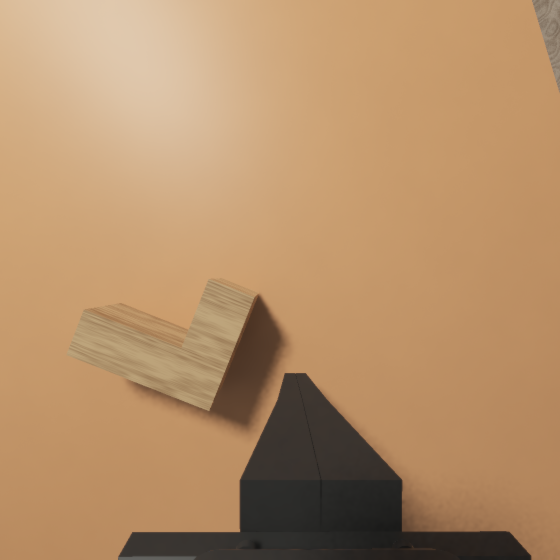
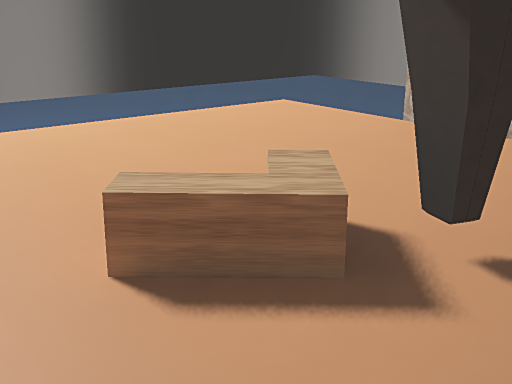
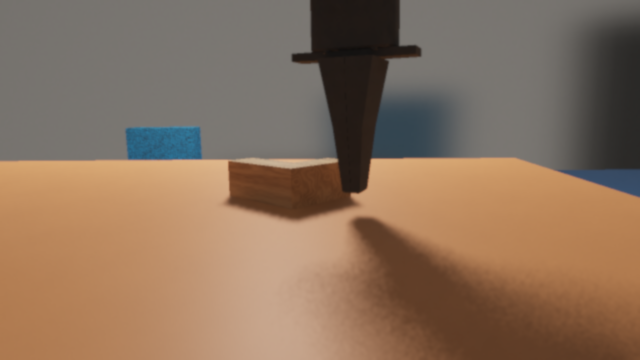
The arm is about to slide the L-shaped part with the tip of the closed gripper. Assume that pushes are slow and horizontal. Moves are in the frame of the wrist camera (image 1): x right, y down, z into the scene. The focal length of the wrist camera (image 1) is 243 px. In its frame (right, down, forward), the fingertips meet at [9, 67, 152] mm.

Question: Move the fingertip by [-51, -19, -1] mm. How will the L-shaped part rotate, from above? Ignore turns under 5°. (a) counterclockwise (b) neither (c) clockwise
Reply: b

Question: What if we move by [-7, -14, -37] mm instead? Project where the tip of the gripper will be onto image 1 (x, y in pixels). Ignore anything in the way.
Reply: [285, 392]

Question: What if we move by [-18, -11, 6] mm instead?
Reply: [267, 365]
